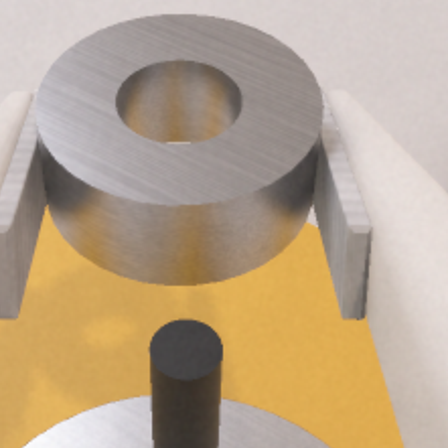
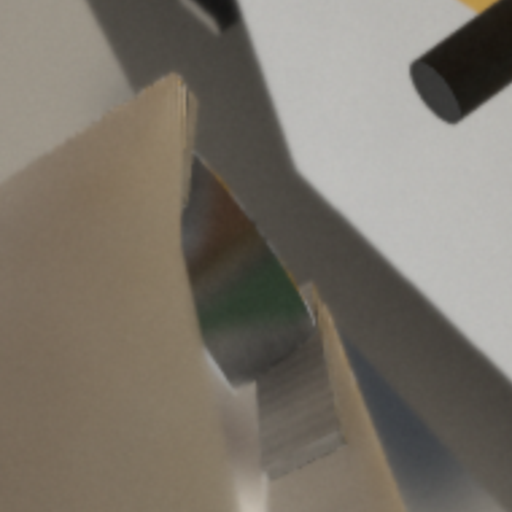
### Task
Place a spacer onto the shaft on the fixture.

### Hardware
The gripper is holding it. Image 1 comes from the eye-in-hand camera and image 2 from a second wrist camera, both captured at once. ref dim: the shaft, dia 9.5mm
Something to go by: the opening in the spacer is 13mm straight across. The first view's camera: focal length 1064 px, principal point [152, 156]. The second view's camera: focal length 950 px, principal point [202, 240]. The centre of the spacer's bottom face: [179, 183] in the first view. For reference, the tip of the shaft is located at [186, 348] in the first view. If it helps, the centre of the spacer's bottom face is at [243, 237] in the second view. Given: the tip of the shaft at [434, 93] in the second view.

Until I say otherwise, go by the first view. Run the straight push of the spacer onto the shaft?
Yes. It's lined up and straight, so push it straight on.
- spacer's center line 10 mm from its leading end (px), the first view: [178, 115]
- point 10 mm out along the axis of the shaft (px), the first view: [186, 300]
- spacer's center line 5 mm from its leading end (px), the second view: [210, 261]
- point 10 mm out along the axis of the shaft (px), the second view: [370, 139]
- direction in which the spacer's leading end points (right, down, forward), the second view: [0.81, -0.58, 0.10]
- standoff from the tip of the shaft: 29.7 mm
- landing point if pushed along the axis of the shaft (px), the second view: [433, 98]
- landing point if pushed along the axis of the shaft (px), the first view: [179, 342]
